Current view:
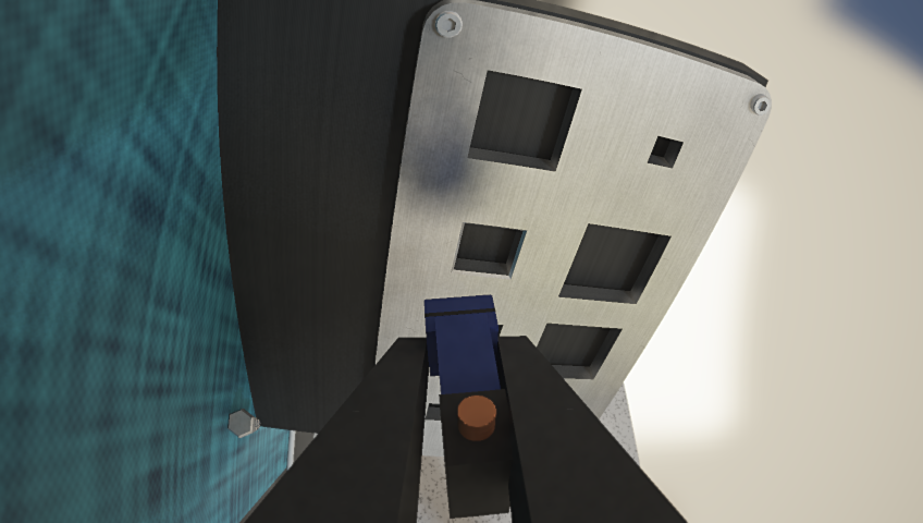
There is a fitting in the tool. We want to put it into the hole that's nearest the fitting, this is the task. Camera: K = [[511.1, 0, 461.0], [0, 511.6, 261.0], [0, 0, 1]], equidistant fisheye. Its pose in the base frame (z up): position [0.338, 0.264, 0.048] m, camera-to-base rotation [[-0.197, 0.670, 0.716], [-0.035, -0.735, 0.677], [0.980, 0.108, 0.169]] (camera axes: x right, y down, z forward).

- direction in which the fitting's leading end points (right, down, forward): [-0.09, -0.63, 0.77]
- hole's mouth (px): (487, 252)
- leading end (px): (458, 319)
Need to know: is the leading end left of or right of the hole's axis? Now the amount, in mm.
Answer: left, 10 mm
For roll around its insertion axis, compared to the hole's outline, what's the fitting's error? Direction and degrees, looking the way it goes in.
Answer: Counterclockwise 12°
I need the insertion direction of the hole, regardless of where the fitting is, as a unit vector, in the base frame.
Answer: [0.14, 0.99, 0.00]
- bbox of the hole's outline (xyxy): [453, 224, 523, 277]
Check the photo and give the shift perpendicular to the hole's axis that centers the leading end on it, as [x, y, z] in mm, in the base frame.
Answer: [1.2, -0.2, 10.8]
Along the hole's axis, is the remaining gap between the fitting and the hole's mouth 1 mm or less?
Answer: no
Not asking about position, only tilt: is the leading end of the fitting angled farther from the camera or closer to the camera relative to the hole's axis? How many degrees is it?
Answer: closer, 1°
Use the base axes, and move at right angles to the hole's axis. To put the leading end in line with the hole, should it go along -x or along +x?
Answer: +x
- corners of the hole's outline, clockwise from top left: (464, 224), (523, 232), (509, 277), (453, 271)
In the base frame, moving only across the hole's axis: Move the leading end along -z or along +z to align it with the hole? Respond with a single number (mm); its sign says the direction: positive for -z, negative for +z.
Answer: -11
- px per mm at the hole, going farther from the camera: 2.7
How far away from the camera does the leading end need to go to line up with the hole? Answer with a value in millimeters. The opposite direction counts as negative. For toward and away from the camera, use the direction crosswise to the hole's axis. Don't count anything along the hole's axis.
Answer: 4
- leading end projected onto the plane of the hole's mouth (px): (452, 244)
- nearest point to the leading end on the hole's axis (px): (500, 326)
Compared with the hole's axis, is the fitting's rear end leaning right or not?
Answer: yes
